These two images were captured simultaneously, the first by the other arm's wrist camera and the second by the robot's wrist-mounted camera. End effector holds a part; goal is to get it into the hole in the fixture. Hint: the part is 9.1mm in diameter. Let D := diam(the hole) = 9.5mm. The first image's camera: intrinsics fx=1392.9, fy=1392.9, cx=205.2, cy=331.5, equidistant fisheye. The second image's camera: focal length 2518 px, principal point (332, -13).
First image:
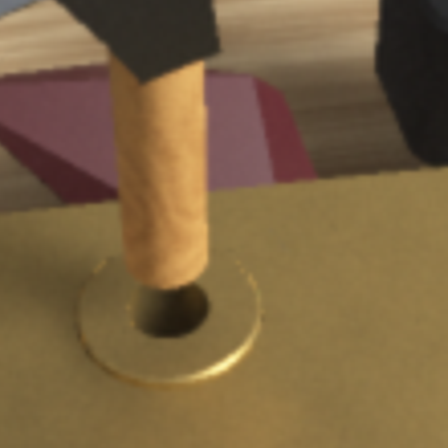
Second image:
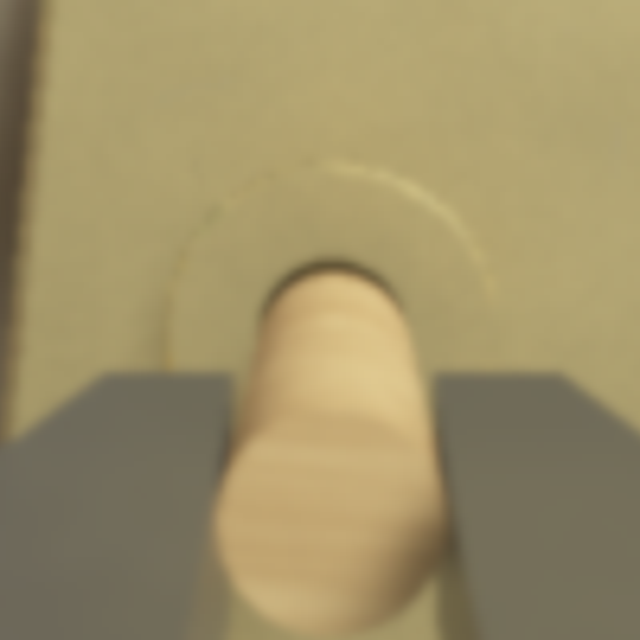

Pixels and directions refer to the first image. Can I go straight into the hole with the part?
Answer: Yes. It's lined up and straight, so slide it straight in.
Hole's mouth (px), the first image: (168, 307)
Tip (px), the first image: (165, 257)
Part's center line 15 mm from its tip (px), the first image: (160, 157)
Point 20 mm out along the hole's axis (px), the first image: (162, 181)
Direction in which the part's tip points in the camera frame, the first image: [0.01, 0.64, 0.77]
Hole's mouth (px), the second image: (331, 333)
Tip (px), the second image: (332, 351)
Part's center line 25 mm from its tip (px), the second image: (332, 418)
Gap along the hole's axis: 8.5 mm
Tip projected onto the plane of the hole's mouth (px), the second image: (332, 333)
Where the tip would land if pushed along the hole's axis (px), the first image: (168, 307)
